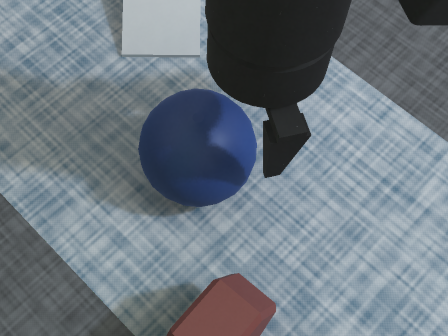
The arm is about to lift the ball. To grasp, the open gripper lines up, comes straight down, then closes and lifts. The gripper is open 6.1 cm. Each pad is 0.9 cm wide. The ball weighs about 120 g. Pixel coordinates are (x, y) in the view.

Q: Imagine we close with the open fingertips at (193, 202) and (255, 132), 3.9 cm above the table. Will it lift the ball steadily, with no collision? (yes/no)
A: no
